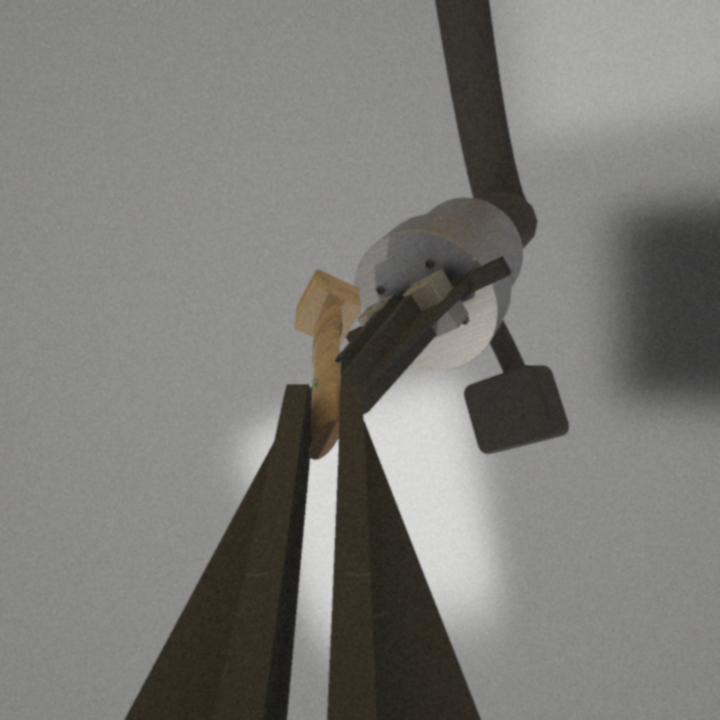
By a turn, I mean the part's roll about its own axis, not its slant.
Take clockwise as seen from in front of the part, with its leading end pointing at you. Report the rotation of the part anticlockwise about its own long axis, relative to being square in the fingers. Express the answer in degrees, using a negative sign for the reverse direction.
28
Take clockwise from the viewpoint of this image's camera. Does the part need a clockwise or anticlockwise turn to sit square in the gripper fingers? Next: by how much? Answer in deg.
anticlockwise, 28°
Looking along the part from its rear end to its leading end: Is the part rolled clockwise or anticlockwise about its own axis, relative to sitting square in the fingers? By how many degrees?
clockwise, 28°
